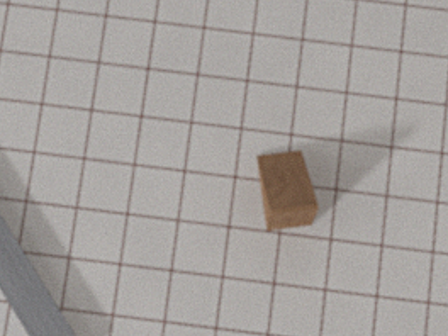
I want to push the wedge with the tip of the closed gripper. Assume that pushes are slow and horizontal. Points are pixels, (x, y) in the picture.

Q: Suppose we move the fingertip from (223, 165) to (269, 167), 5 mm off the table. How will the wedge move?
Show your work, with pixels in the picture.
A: In the picture, it goes mostly right.
The center of mass is at (287, 195). Projected to the push's height, it's at (286, 199).
The push's line passes above the center of mass.
Pushing right, above the center of mass, turns it clockwise.
Answer: It slides, and turns clockwise by about 35° (seen from above).
